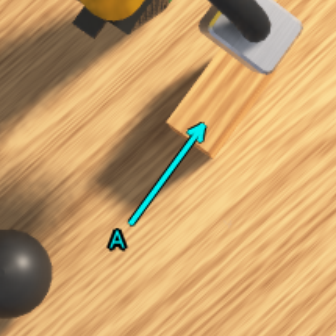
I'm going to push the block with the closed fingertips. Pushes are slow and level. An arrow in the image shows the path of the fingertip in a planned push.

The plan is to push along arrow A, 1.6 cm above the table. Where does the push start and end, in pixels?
From [131, 222] to [202, 126]

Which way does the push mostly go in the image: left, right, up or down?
up

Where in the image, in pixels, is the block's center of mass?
[222, 97]

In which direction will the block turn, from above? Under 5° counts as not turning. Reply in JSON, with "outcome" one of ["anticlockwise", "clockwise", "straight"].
{"outcome": "straight"}
